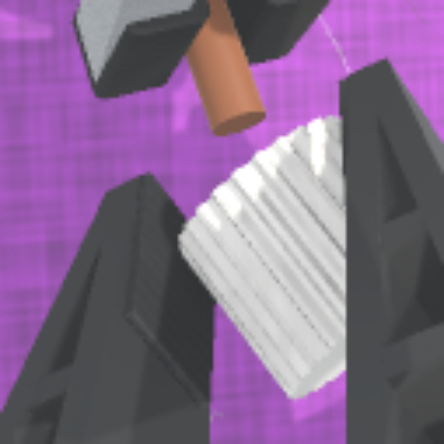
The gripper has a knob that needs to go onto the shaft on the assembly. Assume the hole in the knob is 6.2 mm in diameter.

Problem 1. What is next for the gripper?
Swing the knob's rear end 18 deg to the left, pivoting on its leading end. Shift the knob 1.9 mm toward the viewer. Then guide it straight on.
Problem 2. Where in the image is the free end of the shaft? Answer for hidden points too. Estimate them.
(239, 123)
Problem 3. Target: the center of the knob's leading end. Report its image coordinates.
(260, 184)
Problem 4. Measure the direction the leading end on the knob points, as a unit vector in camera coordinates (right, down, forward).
[-0.60, -0.70, 0.38]
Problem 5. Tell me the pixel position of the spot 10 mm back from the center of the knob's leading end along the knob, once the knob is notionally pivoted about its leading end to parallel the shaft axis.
(293, 278)
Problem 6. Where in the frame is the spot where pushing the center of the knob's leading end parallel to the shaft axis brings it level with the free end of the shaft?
(240, 128)
